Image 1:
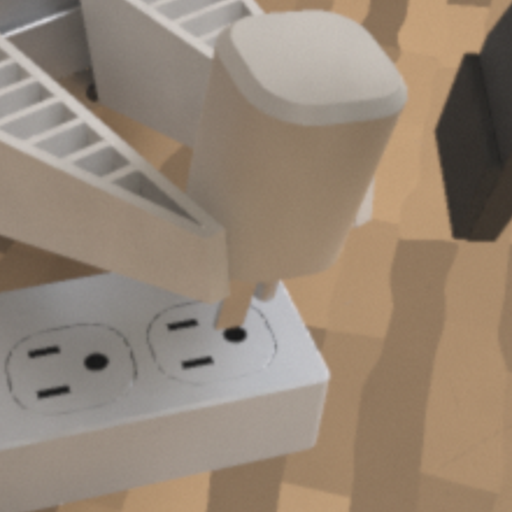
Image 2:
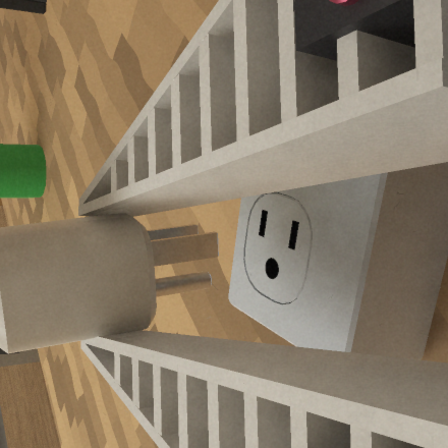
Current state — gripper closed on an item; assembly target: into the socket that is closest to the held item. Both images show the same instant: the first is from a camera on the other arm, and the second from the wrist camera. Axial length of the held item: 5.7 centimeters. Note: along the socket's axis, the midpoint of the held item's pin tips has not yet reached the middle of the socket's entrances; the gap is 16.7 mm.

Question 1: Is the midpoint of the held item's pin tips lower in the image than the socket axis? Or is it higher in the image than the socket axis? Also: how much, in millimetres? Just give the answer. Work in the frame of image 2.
1.7 mm lower
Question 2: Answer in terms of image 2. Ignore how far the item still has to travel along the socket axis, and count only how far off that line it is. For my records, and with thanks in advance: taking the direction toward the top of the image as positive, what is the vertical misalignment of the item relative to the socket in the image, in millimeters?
-1.7 mm
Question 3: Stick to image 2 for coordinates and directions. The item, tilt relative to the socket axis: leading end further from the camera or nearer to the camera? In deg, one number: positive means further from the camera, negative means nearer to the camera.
-9
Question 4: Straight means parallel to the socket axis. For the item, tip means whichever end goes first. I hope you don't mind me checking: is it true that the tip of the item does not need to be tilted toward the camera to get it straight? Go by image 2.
Yes
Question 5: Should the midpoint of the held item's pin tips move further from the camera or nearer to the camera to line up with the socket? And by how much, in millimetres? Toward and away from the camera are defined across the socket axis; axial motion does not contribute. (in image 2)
6.8 mm nearer
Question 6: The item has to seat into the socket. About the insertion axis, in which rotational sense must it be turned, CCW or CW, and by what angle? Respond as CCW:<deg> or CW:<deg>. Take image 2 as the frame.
CW:5
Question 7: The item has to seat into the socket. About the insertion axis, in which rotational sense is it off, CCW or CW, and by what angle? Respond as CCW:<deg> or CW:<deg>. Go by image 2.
CCW:5
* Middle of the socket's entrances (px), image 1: (211, 339)
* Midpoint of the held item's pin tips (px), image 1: (238, 299)
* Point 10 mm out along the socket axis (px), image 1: (212, 307)
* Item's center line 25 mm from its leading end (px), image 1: (266, 210)
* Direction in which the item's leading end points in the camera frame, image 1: [-0.14, 0.55, 0.82]
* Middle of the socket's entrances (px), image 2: (275, 247)
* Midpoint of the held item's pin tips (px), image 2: (208, 258)
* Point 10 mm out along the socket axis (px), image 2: (243, 249)
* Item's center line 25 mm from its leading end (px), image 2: (118, 271)
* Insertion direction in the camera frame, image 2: [0.92, -0.05, 0.39]
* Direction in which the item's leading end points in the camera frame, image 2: [0.96, -0.14, 0.24]
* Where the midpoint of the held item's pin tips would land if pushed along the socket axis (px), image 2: (259, 255)
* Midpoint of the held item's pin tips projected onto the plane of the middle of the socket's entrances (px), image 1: (234, 353)
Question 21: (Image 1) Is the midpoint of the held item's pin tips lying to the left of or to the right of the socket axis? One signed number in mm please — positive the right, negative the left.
+5.6
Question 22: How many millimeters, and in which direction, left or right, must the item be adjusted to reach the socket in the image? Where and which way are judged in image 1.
5.6 mm, left
